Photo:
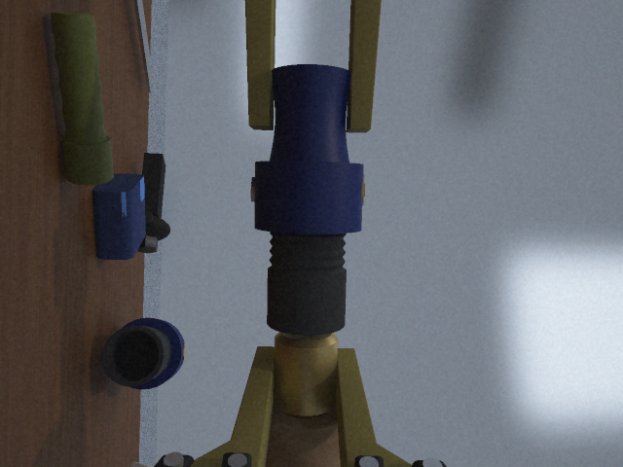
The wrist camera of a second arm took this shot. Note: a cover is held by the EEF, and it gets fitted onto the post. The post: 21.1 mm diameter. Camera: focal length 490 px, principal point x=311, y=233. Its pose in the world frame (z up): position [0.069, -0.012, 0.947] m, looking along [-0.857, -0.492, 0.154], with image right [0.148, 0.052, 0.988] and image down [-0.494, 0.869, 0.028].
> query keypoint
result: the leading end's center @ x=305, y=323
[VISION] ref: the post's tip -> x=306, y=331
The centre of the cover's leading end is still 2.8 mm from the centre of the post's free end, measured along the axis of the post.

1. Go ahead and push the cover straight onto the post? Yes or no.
Yes. It's lined up and straight, so push it straight on.

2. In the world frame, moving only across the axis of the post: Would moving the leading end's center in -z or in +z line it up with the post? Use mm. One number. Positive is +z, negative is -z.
0

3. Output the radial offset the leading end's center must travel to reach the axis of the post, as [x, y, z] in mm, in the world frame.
[0.0, 0.0, 0.2]

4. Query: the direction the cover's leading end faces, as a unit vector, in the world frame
[-0.58, 0.81, 0.02]

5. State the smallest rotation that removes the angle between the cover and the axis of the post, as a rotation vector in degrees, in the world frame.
[0, 0, 0]

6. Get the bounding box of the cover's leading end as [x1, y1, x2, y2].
[266, 313, 344, 335]

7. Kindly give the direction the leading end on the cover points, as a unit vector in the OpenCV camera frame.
[-0.02, 0.99, 0.10]

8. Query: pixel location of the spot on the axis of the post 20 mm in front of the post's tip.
x=307, y=272

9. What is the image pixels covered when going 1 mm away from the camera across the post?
0.9

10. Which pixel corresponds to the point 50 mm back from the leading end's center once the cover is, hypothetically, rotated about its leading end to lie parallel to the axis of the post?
x=309, y=172

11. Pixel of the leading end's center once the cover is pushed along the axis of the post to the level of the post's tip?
x=305, y=331
